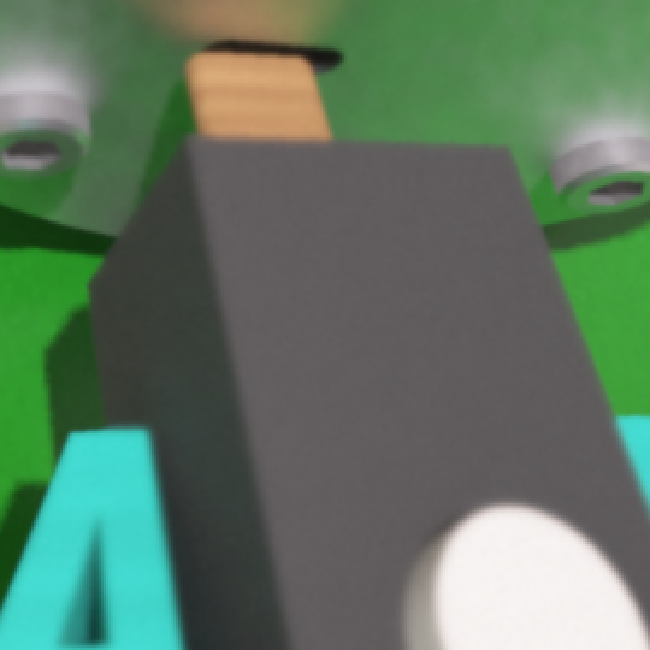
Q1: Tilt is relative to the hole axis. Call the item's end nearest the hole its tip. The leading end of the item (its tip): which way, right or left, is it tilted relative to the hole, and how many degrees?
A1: Left, 3°

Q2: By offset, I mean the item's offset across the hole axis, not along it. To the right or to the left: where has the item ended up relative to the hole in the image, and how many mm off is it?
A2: To the left, 1 mm

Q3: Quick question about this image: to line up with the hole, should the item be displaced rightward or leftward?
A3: It should be displaced rightward.

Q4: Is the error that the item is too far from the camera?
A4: No

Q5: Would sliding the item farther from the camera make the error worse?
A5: No

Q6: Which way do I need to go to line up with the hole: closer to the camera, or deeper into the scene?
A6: Deeper into the scene.
